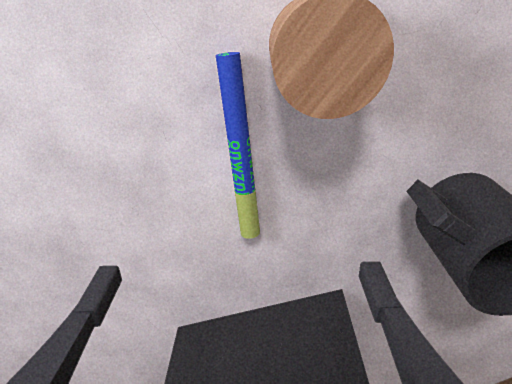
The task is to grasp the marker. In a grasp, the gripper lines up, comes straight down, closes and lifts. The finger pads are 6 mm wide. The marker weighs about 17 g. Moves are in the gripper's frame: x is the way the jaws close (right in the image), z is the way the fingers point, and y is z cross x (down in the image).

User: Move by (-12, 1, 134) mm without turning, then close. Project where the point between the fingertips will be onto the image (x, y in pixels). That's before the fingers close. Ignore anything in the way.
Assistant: (231, 153)

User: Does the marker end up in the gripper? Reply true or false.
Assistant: true
